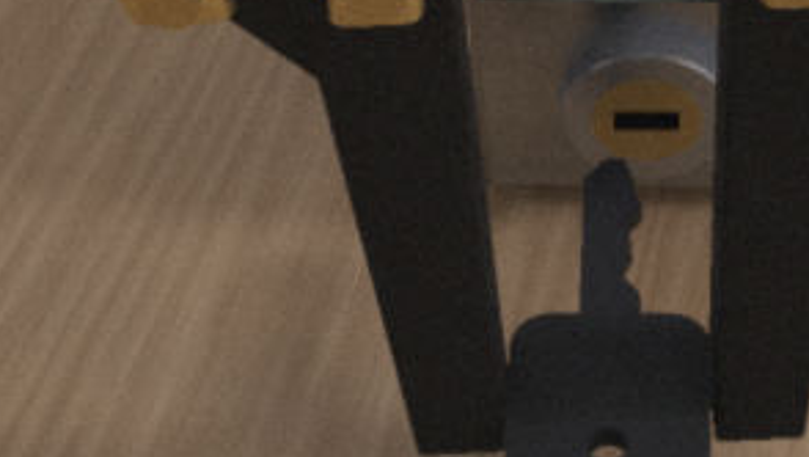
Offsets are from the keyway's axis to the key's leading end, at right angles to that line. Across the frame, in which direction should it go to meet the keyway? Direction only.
right
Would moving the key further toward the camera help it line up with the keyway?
Yes
